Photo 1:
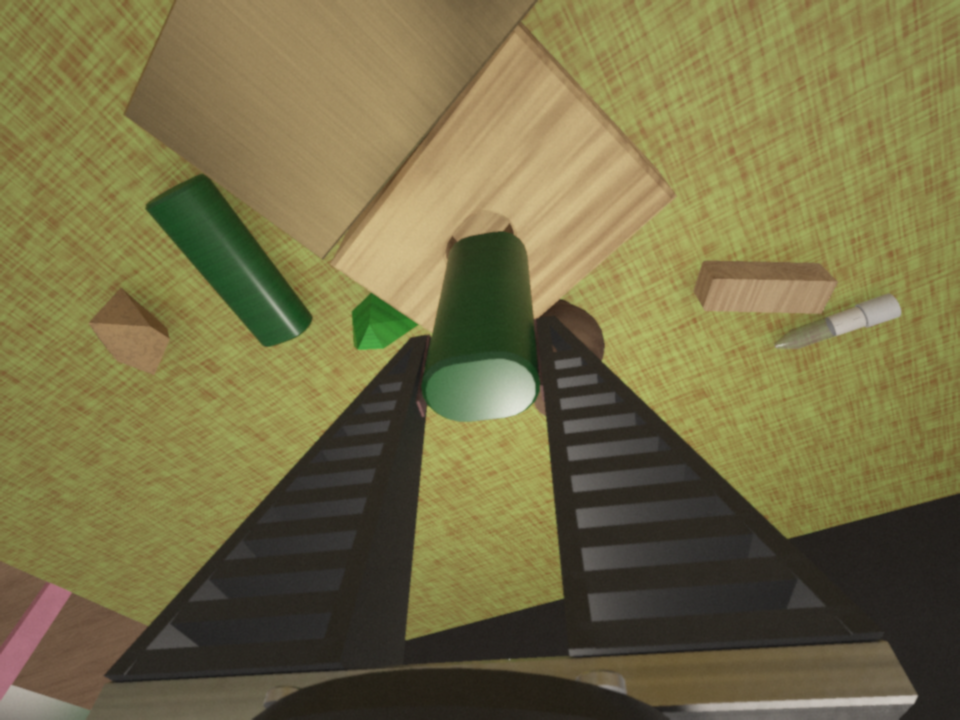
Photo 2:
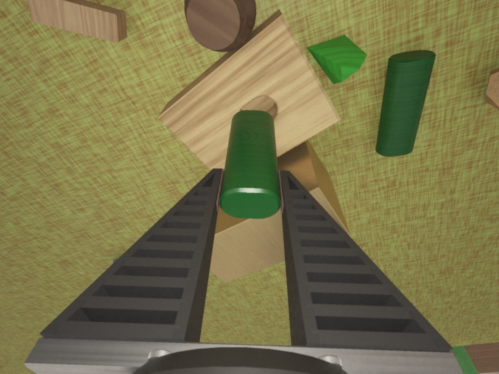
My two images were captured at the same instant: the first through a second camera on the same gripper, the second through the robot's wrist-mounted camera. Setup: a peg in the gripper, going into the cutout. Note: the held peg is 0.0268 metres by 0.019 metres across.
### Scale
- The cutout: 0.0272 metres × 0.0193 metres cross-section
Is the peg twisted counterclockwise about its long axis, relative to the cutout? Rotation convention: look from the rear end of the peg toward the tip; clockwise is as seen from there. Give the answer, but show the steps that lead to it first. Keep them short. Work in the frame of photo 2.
Across its tip, its midline runs from (233, 122) to (272, 123)
Matched to the cutout, that would run from (237, 133) to (268, 112)
So it's rolled about 38° clockwise
Answer: No
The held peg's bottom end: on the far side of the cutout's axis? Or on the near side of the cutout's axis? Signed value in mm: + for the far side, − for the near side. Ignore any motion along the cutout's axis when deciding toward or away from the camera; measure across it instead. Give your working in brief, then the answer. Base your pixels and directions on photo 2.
Photo 2: tip at (252, 123), cutout at (257, 114)
Photo 1: tip at (487, 258), cutout at (479, 246)
Let g be the gap along the axis, d the offset away from photo 2's camera, and s the offset to the right in photo 2
s ≈ -3.2 mm
In photo 2 it looks 5.1 mm out along the axis: 0.4 g + 0.91 d + 0.02 s = 5.1
In photo 1 it looks 3.8 mm out along the axis: 0.45 g - 0.86 d + 0.24 s = 3.8
Solving: g = 11.4 mm, d = 0.7 mm
Answer: 0.7
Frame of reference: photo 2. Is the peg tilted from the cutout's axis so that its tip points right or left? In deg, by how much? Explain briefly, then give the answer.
Tip at (252, 123)
50 mm back along its center line: (251, 175)
If it were straight, that would be at (251, 169)
The difference has a component of 0.3 px left
At about 2.07 px/mm, that's 0.3 / 2.07 = 0.1 mm
Its rear end leans asin(0.1 / 50) = 0° that way
Answer: 0°
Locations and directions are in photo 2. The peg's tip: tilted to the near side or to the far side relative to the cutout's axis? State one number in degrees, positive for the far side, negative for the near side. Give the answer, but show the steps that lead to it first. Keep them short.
If it were straight, the peg would be seen about 26° from end-on
It's seen about 29° from end-on
Its rear end leans 29 - 26 = 3° to the far side, so its tip points to the near side
Answer: -3
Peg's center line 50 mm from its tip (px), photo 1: (483, 340)
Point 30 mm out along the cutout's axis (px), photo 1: (477, 291)
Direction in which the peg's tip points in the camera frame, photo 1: [0.04, -0.58, 0.81]
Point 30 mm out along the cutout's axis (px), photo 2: (258, 136)
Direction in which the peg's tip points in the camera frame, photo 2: [0.03, -0.68, 0.73]
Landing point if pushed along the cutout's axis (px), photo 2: (253, 115)
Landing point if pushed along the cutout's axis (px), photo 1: (488, 243)
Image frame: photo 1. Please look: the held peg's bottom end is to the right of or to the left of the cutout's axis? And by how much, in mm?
Right, 3.0 mm
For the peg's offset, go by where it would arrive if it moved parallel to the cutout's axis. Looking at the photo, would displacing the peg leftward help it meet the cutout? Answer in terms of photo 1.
Yes
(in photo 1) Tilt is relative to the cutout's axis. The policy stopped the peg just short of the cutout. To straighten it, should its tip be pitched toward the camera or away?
Its tip should be pitched toward the camera.
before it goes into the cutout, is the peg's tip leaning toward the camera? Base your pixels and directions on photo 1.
no
